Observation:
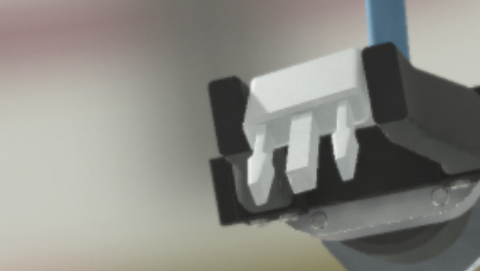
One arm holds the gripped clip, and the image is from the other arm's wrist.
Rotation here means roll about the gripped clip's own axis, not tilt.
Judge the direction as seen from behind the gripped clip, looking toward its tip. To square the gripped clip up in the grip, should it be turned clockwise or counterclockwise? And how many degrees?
5.2° counterclockwise

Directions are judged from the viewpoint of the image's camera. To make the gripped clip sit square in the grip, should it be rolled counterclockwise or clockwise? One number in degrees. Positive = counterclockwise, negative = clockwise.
-5.2

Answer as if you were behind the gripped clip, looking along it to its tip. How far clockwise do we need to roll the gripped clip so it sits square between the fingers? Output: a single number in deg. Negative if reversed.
-5.2
